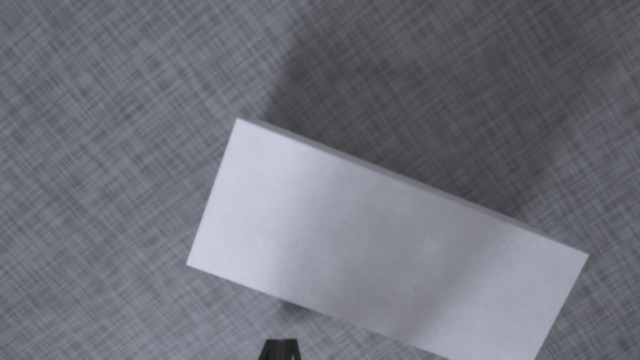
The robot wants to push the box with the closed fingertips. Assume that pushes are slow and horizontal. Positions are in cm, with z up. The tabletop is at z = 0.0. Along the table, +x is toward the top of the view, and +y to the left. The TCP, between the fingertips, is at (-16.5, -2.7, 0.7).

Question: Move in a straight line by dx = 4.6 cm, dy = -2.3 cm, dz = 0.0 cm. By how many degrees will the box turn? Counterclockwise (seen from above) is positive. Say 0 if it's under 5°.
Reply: -19

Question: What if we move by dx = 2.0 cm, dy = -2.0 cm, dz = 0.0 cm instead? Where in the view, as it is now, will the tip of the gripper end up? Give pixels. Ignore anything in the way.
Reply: (346, 286)

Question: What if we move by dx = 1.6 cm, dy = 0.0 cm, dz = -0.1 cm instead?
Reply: (281, 296)
